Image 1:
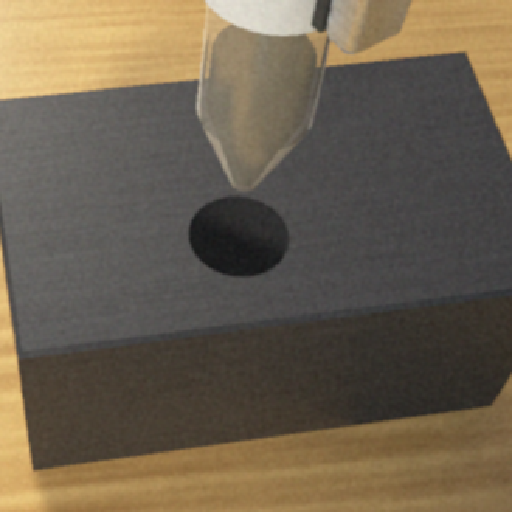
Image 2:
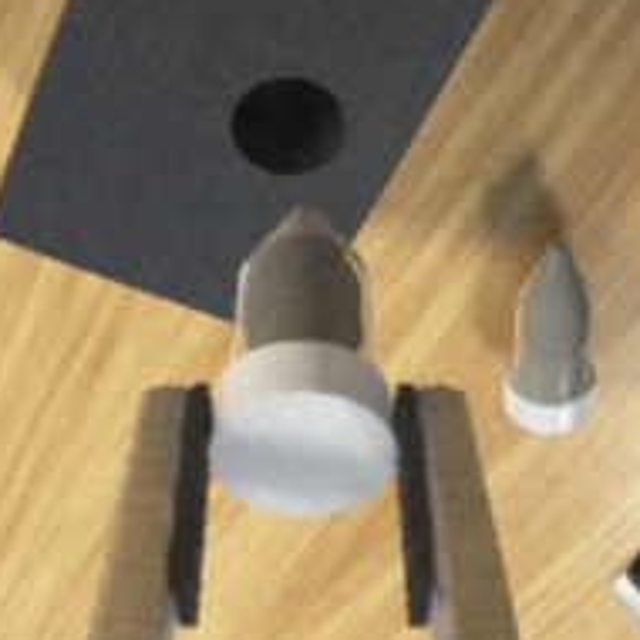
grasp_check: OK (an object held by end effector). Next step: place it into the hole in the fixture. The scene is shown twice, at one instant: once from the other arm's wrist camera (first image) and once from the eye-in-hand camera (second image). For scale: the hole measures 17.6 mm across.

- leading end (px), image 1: (243, 181)
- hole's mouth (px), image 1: (238, 235)
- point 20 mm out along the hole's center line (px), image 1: (253, 155)
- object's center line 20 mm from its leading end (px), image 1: (259, 82)
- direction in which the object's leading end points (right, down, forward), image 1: [-0.03, 0.47, 0.88]
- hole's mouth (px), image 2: (288, 127)
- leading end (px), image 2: (306, 218)
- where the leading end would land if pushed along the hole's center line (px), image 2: (305, 147)
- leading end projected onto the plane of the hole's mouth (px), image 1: (231, 255)
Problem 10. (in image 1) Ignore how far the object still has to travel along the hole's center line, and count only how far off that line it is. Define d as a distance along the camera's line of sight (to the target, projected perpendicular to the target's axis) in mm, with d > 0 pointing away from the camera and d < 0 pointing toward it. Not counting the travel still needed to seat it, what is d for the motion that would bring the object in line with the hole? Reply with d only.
4.4
